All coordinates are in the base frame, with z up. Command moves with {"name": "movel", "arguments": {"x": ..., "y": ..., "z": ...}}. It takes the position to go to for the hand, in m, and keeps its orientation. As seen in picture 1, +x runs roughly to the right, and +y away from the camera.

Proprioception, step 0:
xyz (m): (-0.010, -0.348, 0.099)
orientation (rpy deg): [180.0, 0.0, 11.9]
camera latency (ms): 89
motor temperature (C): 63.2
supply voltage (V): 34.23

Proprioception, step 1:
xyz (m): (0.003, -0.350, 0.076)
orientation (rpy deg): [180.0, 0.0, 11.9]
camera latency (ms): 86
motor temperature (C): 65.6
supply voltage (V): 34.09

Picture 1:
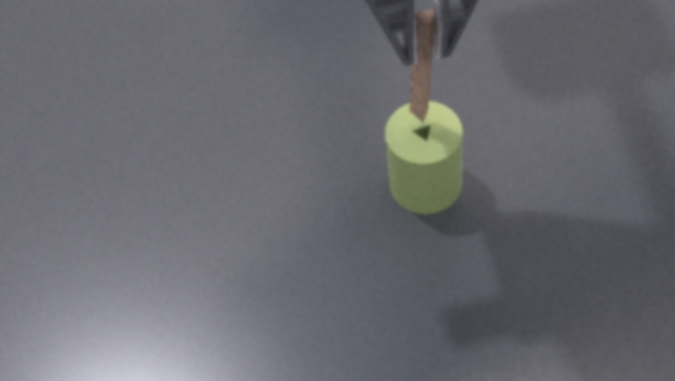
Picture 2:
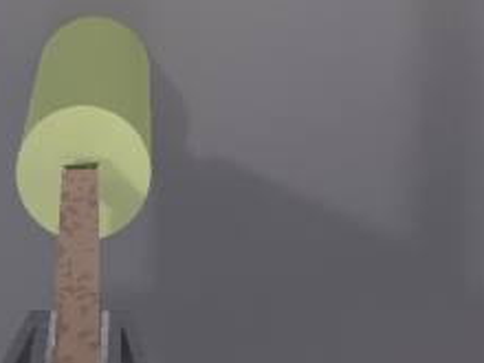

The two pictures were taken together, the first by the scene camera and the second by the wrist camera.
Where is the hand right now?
(0.003, -0.350, 0.076)
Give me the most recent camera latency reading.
86 ms
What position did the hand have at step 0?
(-0.010, -0.348, 0.099)
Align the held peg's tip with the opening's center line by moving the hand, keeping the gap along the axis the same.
{"name": "movel", "arguments": {"x": 0.004, "y": -0.354, "z": 0.076}}
